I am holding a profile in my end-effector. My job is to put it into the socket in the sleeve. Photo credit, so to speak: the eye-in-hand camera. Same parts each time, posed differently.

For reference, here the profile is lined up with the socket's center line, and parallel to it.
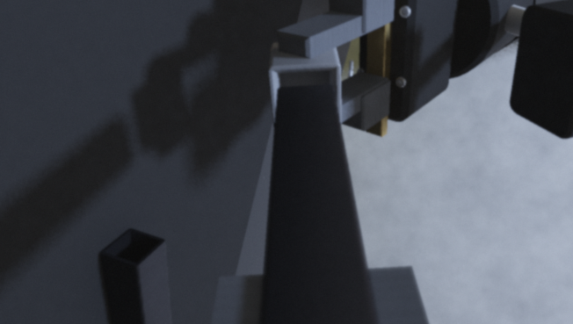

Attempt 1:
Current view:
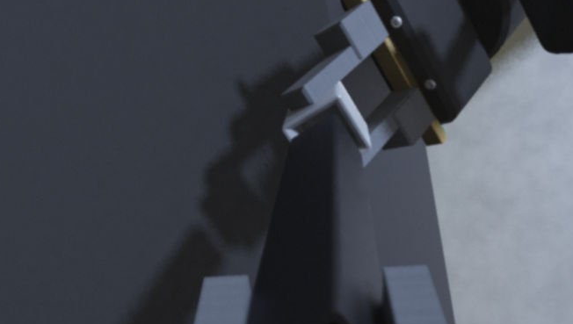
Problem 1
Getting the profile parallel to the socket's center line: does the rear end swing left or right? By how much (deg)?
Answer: 0°
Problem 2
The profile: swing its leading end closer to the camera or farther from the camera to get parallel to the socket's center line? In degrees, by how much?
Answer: 0°
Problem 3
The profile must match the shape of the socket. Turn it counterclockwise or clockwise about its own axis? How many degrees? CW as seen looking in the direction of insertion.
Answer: 0°
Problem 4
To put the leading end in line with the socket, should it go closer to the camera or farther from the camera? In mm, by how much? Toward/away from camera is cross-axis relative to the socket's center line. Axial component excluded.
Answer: 0.0 mm
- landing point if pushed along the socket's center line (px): (326, 139)
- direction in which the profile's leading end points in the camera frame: [0.05, -0.37, 0.93]

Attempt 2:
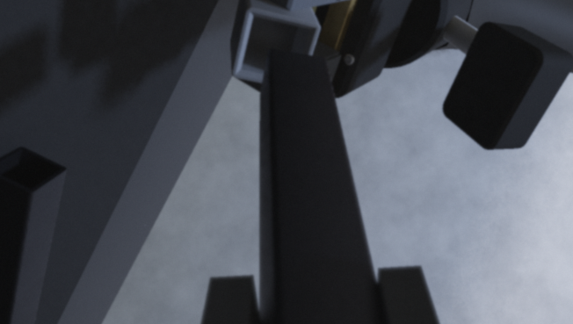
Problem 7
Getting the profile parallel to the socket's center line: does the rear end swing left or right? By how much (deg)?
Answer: right, 5°
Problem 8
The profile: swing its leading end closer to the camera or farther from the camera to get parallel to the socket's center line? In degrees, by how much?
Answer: farther, 2°
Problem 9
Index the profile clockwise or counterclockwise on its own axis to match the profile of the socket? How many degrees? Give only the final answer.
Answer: clockwise, 5°
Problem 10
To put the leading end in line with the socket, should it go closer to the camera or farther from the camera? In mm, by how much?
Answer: closer, 5.5 mm
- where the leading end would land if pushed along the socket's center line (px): (288, 63)
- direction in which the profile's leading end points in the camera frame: [-0.08, -0.64, 0.76]

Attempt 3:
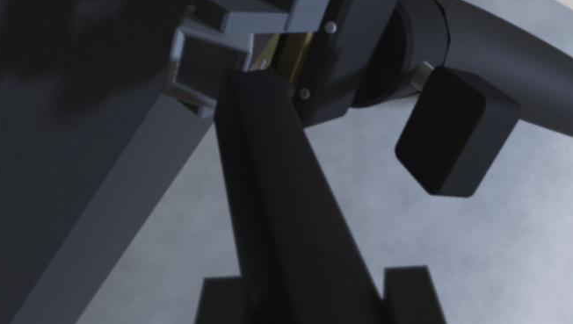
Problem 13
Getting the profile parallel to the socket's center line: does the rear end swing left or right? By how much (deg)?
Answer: left, 11°
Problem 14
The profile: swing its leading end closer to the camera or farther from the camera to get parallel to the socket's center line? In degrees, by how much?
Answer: farther, 1°
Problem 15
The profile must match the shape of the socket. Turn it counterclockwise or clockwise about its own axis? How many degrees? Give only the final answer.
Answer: clockwise, 2°
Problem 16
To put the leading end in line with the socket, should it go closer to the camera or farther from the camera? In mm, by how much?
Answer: closer, 2.7 mm
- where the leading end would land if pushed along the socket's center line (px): (248, 88)
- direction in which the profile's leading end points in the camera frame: [-0.25, -0.57, 0.78]

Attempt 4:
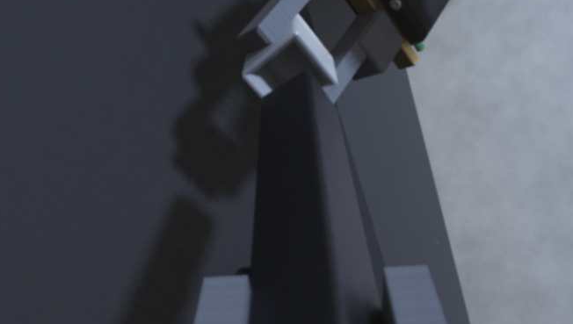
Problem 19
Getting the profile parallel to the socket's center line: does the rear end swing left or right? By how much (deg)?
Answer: left, 2°
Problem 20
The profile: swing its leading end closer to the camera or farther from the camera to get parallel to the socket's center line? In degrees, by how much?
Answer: farther, 2°
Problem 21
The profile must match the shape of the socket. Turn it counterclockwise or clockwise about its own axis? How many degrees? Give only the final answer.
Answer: counterclockwise, 5°
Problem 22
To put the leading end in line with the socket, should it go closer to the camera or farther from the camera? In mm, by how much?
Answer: closer, 4.4 mm
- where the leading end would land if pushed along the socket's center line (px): (299, 91)
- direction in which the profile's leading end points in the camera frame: [-0.06, -0.55, 0.83]

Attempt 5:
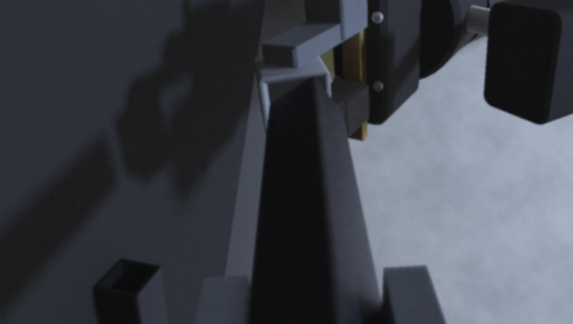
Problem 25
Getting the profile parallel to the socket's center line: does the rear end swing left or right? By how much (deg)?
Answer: right, 8°
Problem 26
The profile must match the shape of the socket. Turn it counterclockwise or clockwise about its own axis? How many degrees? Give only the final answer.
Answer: clockwise, 30°
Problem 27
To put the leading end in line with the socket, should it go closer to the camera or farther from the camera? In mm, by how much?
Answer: farther, 2.4 mm
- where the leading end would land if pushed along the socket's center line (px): (301, 99)
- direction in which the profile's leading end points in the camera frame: [-0.03, -0.52, 0.85]

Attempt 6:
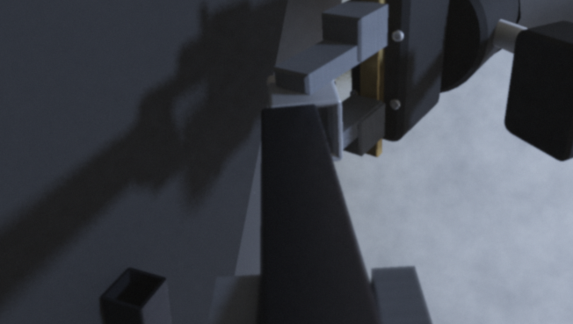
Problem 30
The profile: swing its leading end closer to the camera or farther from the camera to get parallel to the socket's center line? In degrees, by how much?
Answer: closer, 6°
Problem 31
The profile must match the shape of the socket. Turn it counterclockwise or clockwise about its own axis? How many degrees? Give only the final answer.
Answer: counterclockwise, 1°
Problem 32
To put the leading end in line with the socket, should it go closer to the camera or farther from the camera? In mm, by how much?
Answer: farther, 3.7 mm
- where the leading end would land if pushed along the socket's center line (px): (290, 129)
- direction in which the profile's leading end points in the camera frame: [-0.09, -0.44, 0.89]

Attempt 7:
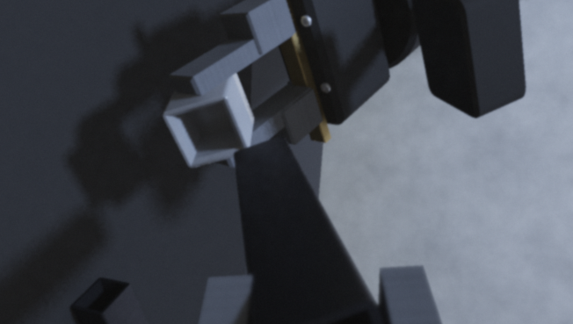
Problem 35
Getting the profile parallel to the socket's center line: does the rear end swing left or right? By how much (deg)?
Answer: left, 5°
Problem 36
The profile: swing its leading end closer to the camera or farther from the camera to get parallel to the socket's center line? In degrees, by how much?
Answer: closer, 17°
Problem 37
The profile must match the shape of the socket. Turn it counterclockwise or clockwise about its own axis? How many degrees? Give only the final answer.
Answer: counterclockwise, 1°
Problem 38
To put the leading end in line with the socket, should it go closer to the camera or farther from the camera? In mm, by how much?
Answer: closer, 0.7 mm
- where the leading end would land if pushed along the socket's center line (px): (268, 147)
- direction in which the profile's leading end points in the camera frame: [-0.19, -0.29, 0.94]
